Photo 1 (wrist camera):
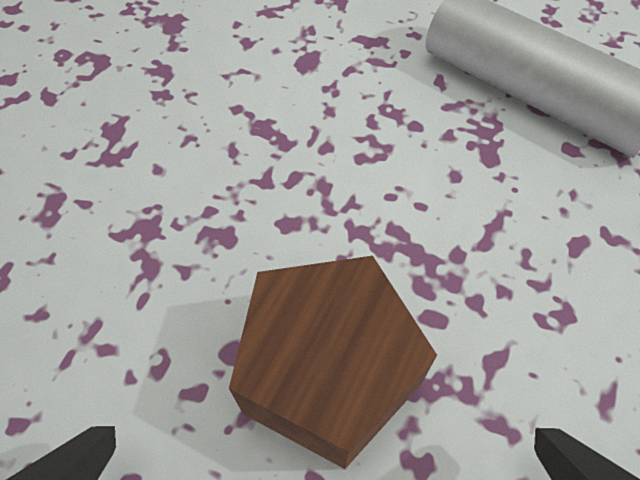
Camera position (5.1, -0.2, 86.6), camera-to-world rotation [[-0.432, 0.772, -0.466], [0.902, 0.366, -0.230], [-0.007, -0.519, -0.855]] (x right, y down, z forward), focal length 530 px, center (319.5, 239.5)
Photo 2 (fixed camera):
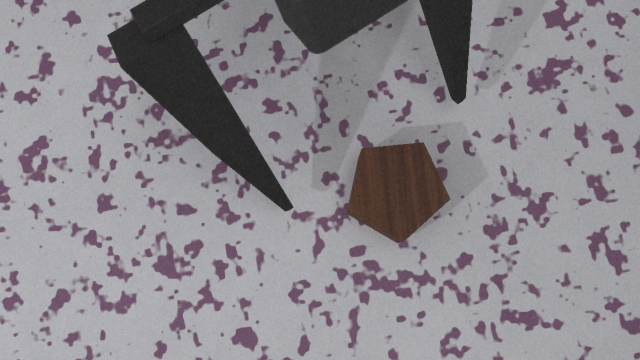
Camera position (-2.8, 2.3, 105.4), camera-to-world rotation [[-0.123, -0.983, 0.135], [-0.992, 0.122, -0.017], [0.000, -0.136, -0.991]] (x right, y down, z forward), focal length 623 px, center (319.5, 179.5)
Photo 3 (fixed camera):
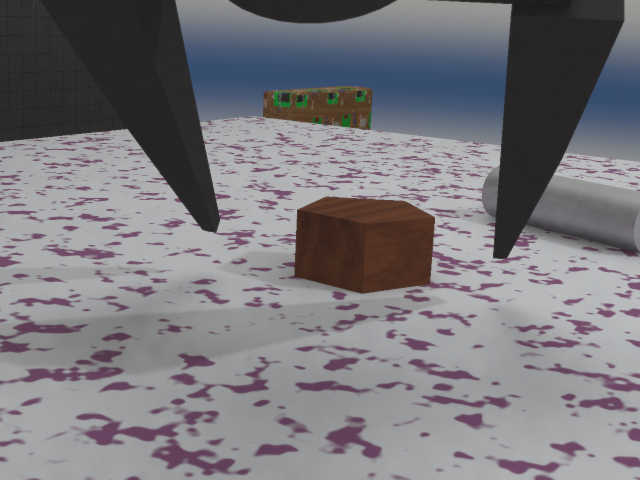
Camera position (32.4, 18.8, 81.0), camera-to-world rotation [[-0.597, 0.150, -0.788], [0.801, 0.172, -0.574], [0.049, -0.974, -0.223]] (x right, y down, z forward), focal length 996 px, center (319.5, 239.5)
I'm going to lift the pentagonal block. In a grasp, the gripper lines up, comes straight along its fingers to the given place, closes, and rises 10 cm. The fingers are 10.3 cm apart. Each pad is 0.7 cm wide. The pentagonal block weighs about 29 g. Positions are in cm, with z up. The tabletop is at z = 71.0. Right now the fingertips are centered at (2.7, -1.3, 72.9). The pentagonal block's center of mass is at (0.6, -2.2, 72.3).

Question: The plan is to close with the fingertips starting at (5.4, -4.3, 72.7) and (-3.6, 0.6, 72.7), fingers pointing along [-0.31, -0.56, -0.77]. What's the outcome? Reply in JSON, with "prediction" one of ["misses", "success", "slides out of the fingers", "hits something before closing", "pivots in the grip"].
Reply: {"prediction": "success"}
